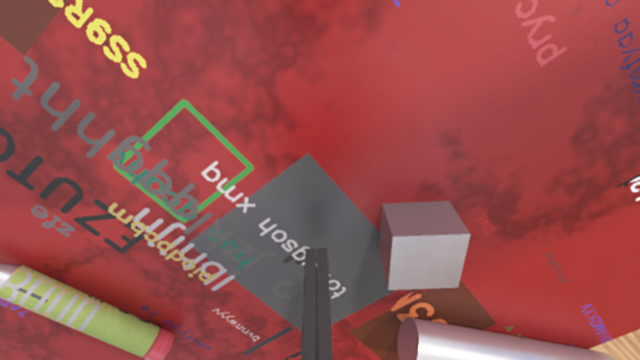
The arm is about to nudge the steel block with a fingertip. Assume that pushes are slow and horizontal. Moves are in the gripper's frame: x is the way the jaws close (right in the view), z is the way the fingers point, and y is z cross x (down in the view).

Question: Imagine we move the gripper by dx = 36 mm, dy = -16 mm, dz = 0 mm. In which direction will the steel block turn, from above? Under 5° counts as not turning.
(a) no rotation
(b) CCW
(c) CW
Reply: c
